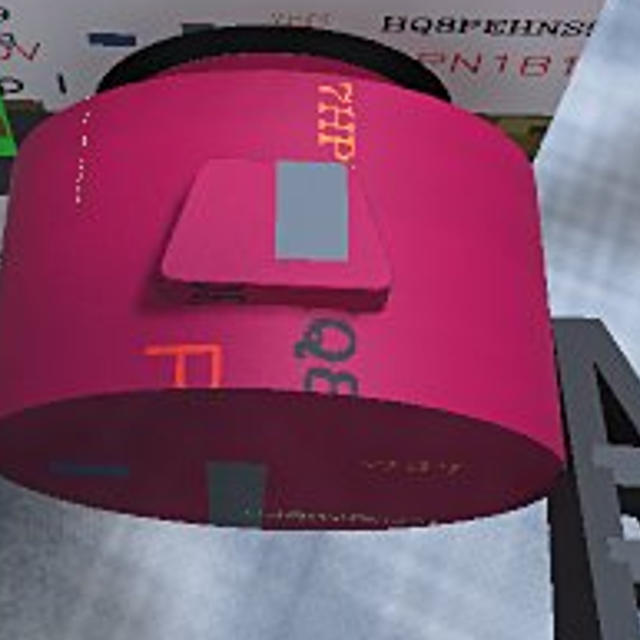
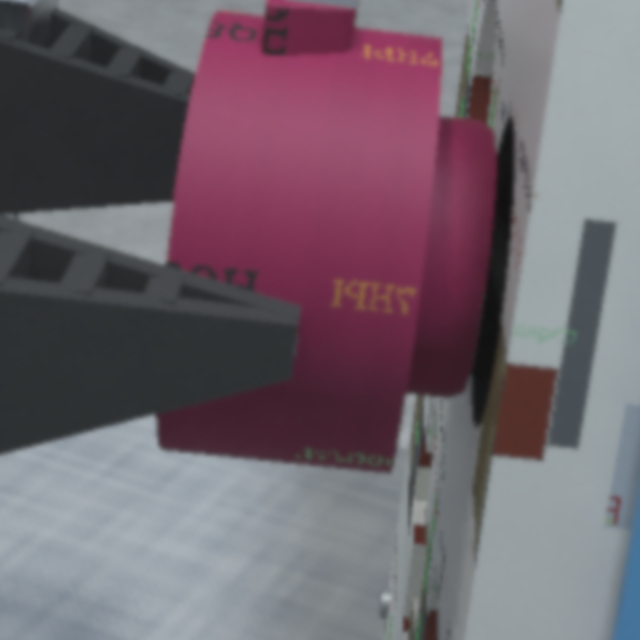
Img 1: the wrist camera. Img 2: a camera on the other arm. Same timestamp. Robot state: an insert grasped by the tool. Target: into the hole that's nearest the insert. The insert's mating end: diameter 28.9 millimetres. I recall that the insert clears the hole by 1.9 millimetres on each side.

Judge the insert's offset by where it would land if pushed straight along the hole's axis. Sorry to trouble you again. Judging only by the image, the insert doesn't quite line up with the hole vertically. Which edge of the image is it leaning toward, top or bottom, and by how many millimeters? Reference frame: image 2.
Top, 0.9 mm
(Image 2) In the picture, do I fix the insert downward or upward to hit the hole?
Fix it downward in the picture.
